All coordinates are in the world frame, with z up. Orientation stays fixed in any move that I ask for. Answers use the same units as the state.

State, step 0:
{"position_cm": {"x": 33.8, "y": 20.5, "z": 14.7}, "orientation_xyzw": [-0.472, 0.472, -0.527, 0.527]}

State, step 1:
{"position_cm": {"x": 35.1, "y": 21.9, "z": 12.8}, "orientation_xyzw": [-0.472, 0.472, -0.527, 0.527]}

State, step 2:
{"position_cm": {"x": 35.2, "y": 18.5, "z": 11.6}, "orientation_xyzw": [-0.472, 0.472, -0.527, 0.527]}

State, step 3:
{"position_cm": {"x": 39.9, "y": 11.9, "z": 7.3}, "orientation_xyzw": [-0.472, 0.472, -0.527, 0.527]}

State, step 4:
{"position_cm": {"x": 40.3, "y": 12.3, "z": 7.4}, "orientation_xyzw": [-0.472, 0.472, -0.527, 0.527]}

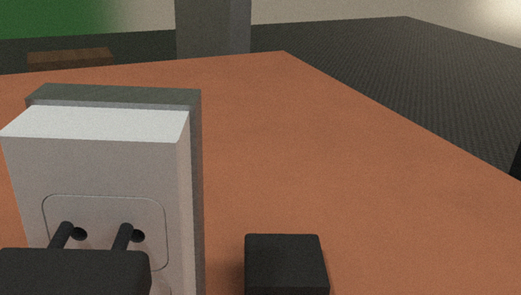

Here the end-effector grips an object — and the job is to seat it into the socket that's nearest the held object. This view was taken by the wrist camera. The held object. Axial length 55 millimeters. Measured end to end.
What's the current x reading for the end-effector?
40.3
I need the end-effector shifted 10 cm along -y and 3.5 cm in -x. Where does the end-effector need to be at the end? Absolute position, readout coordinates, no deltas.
{"x": 36.8, "y": 2.3, "z": 7.4}
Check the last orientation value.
[-0.472, 0.472, -0.527, 0.527]
